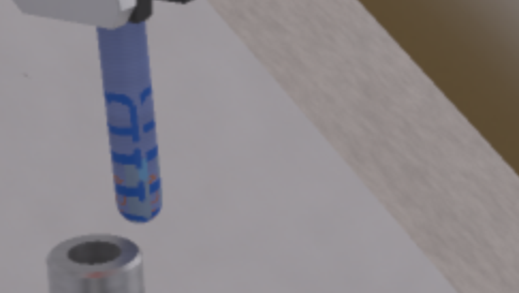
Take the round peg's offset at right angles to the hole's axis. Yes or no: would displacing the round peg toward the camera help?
Yes

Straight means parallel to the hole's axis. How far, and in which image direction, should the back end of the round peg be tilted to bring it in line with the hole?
2.8° to the right

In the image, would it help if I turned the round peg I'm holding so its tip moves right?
No

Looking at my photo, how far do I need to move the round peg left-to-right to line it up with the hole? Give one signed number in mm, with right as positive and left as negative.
-4.7 mm

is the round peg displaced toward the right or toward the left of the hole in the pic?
toward the right

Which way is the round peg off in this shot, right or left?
It's off to the right.

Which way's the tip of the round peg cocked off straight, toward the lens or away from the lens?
Away
